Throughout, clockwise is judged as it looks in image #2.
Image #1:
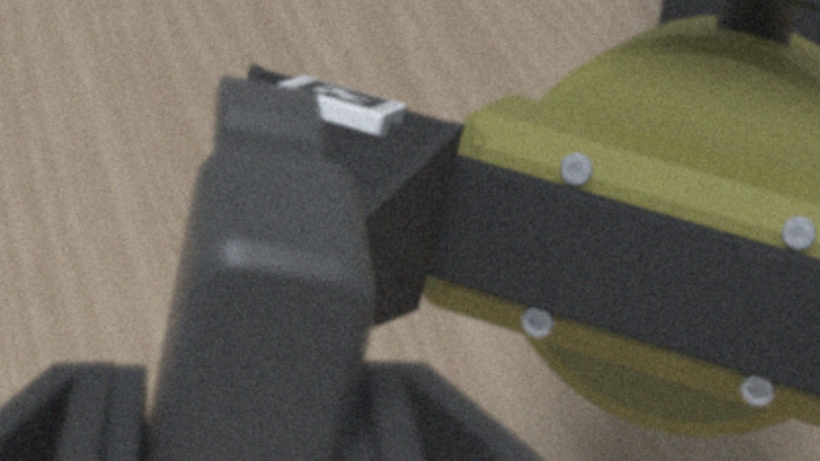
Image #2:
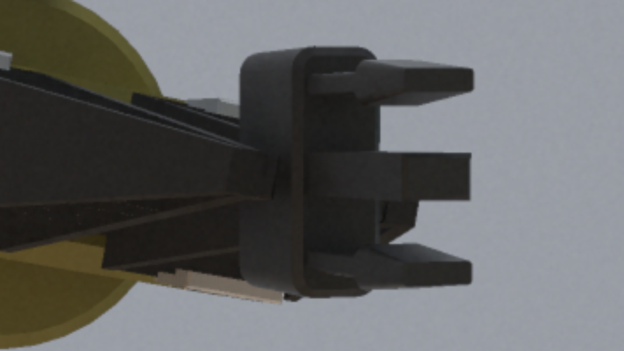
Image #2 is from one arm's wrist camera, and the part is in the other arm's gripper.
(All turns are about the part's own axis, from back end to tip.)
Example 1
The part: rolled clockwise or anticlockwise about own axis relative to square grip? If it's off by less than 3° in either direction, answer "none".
Anticlockwise
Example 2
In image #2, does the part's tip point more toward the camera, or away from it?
Toward
